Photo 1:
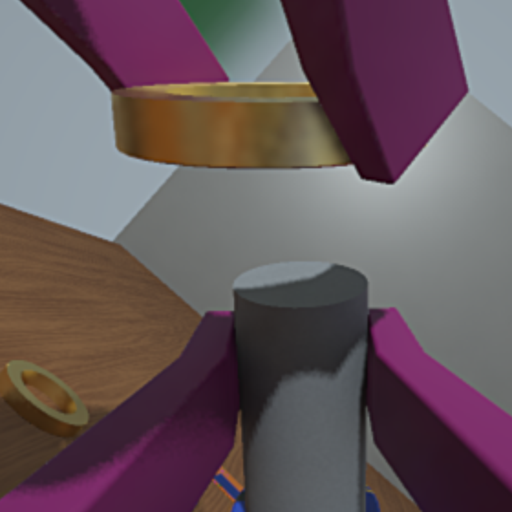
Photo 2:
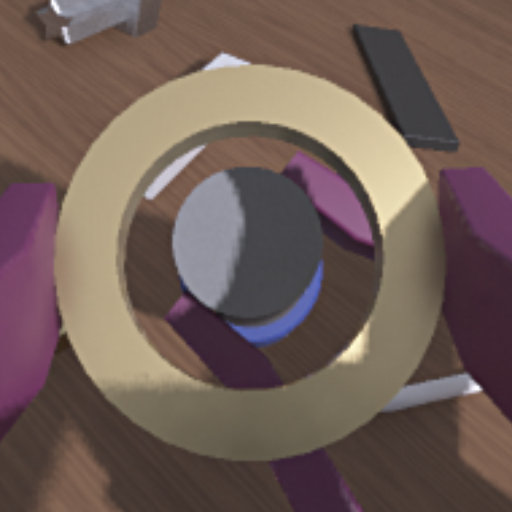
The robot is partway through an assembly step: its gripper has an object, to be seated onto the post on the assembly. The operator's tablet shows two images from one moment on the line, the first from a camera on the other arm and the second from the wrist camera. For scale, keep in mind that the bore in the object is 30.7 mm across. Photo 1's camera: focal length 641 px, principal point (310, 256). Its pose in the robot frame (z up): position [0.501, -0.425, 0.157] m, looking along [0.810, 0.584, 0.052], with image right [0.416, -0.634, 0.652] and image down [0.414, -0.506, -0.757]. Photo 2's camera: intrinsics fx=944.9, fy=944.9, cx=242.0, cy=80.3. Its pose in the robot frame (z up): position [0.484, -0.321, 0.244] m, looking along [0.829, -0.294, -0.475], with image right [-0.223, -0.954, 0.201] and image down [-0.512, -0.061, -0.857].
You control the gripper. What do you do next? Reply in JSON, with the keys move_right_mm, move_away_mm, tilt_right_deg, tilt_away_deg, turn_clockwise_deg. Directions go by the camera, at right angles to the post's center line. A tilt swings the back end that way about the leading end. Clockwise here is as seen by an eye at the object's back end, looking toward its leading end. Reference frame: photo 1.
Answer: {"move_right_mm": 3.7, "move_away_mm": 3.4, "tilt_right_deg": -1, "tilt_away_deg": 0, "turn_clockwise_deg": 0}
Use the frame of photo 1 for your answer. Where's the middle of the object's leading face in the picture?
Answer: (273, 142)
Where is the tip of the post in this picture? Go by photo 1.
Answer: (300, 282)
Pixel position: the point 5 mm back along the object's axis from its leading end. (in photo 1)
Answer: (272, 108)
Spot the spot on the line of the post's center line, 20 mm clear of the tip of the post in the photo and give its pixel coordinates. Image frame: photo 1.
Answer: (298, 160)
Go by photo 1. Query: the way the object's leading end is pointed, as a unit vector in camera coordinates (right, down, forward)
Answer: [0.00, 0.95, 0.31]
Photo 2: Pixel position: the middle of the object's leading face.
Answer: (249, 258)
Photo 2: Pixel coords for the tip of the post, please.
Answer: (247, 240)
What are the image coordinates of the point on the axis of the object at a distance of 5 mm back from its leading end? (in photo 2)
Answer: (249, 253)
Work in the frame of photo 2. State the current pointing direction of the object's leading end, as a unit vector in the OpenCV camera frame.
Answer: [0.00, 0.29, 0.96]
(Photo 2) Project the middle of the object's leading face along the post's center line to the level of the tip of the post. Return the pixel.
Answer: (251, 274)
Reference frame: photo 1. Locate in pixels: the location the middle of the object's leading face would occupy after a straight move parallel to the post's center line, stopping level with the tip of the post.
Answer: (278, 290)
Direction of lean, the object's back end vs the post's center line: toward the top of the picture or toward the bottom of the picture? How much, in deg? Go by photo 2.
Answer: 1° up
